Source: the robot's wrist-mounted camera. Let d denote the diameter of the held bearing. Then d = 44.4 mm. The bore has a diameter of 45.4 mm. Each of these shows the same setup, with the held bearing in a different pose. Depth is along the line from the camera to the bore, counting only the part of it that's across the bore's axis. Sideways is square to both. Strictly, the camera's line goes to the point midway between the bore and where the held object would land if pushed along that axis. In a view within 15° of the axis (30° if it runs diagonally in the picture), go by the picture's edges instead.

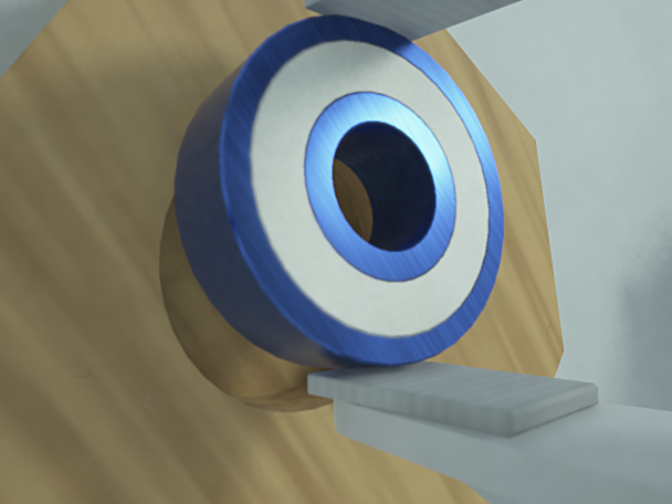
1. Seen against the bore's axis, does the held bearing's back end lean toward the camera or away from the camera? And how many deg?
1° away
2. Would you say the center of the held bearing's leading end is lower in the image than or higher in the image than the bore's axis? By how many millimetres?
7.6 mm higher
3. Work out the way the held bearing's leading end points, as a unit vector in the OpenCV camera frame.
[-0.58, 0.15, 0.80]

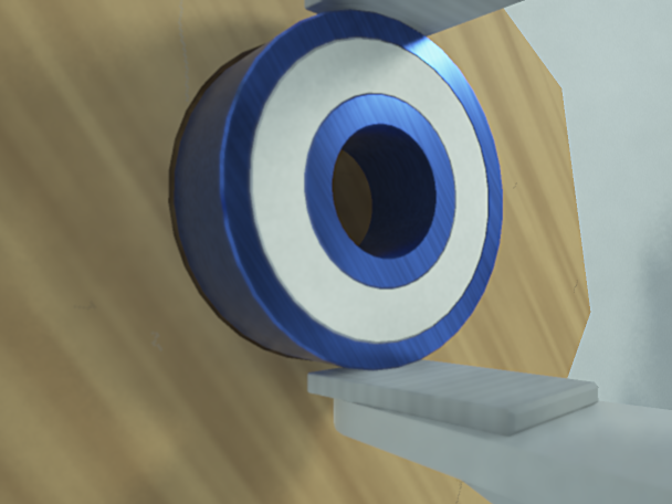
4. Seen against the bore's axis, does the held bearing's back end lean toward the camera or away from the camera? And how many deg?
0°
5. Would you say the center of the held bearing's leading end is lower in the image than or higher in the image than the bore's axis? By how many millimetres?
0.2 mm lower
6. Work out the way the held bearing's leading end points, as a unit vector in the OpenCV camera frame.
[-0.58, 0.01, 0.81]

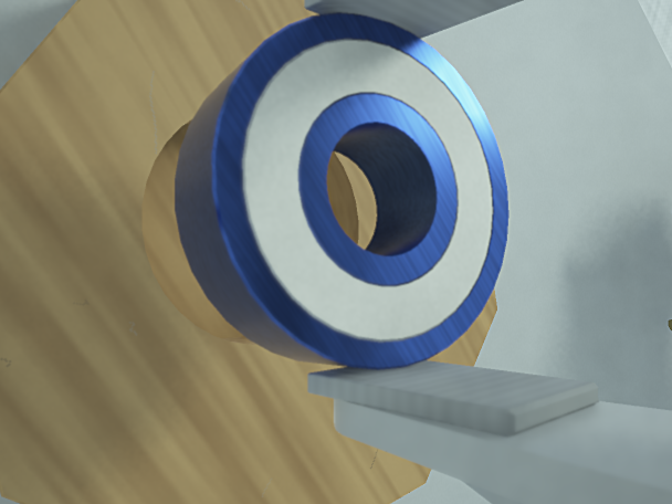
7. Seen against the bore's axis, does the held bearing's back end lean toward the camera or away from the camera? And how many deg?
3° toward
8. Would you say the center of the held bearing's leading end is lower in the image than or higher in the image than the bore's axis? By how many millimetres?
1.1 mm higher
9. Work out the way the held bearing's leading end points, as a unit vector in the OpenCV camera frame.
[-0.53, 0.09, 0.84]

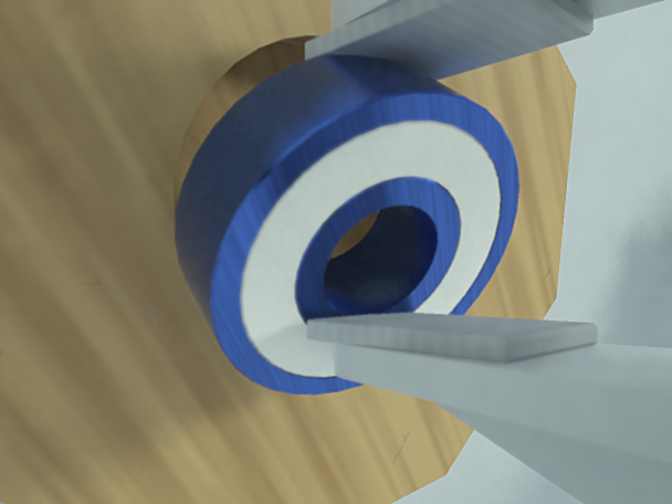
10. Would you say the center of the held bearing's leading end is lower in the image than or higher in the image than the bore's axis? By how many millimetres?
2.0 mm lower
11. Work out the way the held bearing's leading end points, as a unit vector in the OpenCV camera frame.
[-0.48, -0.55, 0.68]

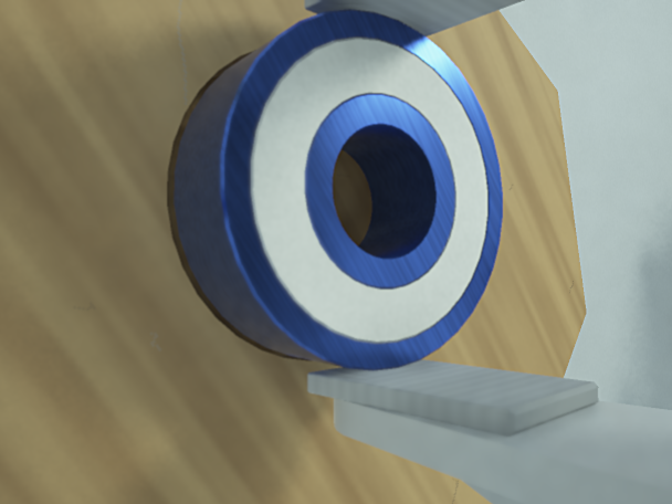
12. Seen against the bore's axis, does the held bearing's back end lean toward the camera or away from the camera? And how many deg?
0°
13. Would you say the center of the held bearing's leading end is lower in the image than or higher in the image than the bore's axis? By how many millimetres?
0.0 mm
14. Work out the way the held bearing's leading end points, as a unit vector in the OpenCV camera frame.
[-0.59, 0.01, 0.81]

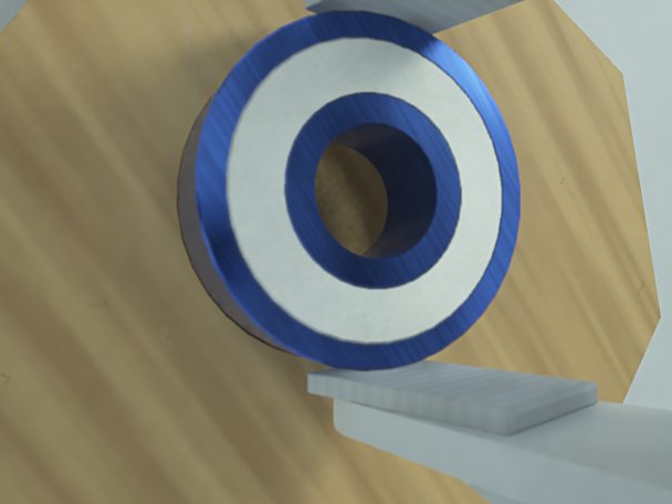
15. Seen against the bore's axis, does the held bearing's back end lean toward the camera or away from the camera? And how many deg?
0°
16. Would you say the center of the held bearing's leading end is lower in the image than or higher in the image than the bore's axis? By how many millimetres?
0.2 mm higher
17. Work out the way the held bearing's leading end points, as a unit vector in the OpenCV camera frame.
[-0.40, 0.01, 0.92]

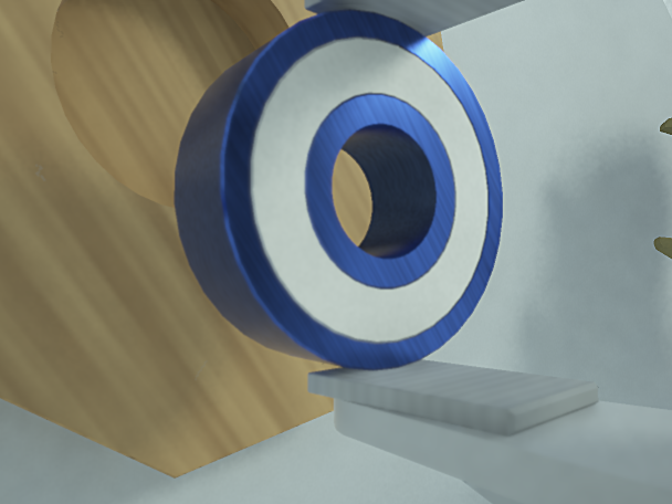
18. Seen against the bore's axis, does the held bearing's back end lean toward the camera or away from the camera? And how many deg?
0°
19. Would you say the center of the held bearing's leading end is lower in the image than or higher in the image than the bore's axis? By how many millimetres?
24.6 mm lower
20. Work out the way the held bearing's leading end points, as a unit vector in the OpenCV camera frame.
[-0.59, 0.01, 0.81]

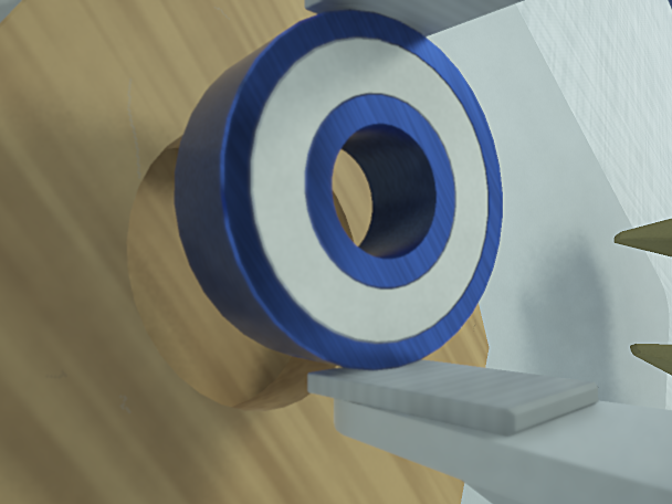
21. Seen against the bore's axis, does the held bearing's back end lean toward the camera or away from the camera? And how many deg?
14° toward
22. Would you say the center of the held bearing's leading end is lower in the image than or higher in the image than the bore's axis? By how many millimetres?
6.1 mm higher
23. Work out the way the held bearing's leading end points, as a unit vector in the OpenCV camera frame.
[-0.59, 0.01, 0.81]
